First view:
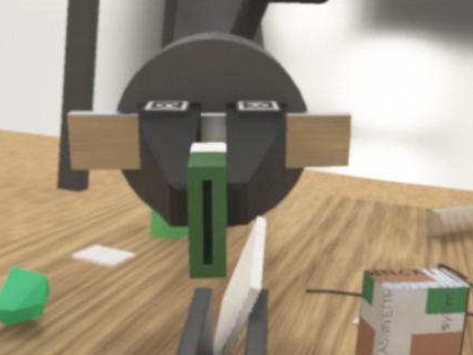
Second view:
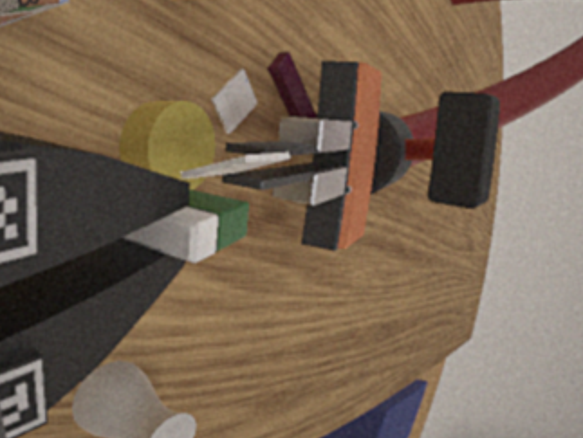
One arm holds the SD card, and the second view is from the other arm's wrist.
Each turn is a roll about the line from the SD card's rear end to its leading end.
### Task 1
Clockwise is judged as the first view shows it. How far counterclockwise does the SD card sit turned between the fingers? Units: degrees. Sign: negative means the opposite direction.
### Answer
-21
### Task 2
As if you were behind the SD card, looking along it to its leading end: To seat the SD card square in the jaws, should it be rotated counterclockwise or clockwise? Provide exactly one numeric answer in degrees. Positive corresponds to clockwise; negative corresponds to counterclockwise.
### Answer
-21
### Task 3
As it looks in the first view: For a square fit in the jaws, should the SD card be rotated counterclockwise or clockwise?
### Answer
counterclockwise
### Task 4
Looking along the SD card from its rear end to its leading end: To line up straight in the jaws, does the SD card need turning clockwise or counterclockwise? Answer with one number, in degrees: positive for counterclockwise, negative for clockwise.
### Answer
21
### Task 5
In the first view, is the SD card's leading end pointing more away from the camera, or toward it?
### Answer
away
